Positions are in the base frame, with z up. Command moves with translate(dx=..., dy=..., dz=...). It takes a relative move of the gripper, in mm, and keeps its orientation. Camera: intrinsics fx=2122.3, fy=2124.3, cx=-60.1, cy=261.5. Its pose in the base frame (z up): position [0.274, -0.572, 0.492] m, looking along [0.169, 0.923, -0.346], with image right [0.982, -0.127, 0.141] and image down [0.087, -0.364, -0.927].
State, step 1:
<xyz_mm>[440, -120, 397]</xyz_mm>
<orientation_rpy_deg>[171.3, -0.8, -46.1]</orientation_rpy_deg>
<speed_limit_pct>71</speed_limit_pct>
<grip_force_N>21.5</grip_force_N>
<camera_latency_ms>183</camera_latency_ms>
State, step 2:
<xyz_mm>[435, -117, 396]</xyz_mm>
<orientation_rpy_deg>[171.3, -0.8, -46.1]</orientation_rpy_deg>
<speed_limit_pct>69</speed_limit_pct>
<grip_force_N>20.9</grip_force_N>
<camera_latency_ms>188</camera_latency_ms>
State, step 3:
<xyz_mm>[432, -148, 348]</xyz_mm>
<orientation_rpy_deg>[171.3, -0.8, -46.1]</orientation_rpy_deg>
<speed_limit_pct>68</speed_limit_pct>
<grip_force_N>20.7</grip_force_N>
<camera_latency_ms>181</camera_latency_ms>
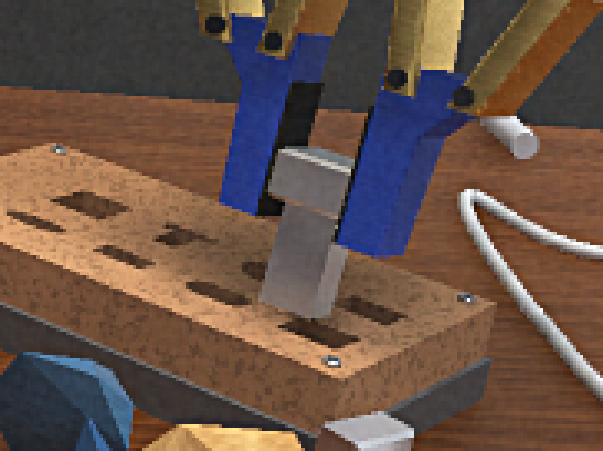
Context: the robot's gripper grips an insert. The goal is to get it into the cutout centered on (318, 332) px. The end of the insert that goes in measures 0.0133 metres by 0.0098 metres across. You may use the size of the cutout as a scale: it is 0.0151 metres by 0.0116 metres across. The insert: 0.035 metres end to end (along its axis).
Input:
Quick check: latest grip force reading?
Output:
20.7 N

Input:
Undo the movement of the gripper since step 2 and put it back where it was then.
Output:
translate(dx=3, dy=31, dz=48)
